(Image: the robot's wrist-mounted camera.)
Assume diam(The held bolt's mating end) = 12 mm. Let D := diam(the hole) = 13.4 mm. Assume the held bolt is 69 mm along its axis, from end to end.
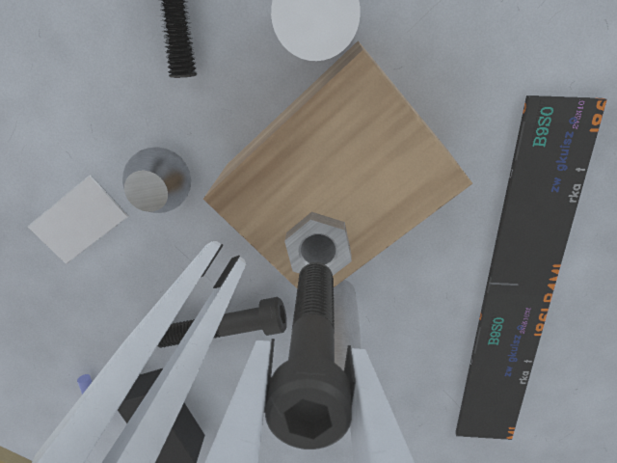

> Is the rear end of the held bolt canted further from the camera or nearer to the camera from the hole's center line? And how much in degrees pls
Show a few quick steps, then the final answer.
Tip at [316, 277]
50 mm back along its center line: [311, 366]
If it were straight, that would be at [307, 378]
The difference has a component of 12.3 px nearer to the camera
At about 3.17 px/mm, that's 12.3 / 3.17 = 3.9 mm
Its rear end leans asin(3.9 / 50) = 4° that way, so its tip points further from the camera
=> nearer, 4°
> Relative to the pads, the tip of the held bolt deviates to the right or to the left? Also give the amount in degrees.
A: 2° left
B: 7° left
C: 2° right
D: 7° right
C
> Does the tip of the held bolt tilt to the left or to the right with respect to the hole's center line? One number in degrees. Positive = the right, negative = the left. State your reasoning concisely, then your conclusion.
Tip at [316, 277]
50 mm back along its center line: [311, 366]
If it were straight, that would be at [307, 378]
The difference has a component of 2.2 px to the right
At about 4.04 px/mm, that's 2.2 / 4.04 = 0.5 mm
Its rear end leans asin(0.5 / 50) = 1° that way, so its tip points to the left
=> -1
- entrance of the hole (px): [318, 251]
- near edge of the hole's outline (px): [319, 235]
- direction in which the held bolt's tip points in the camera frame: [0.04, -0.35, 0.94]
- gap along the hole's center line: 19.5 mm
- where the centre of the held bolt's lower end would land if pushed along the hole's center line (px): [318, 251]
